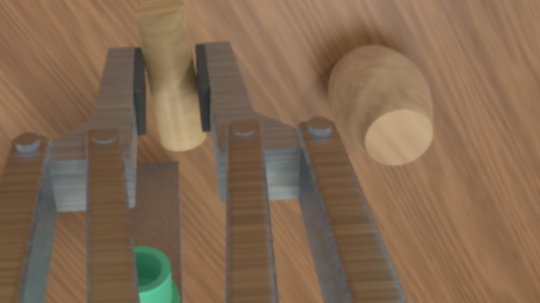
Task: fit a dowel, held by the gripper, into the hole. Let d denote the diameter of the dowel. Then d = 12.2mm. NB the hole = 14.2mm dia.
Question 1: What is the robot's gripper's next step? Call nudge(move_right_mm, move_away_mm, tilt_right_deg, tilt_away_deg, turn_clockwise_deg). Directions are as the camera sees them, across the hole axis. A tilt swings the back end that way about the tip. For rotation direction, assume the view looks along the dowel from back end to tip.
nudge(-15.1, -0.9, 7, -1, 0)
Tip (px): [183, 137]
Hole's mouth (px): [138, 268]
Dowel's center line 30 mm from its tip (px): [164, 37]
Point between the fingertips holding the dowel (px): [170, 66]
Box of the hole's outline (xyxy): [114, 251, 162, 286]
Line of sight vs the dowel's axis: 57°
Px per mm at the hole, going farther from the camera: 2.5
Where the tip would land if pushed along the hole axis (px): [189, 262]
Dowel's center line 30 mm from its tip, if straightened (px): [178, 36]
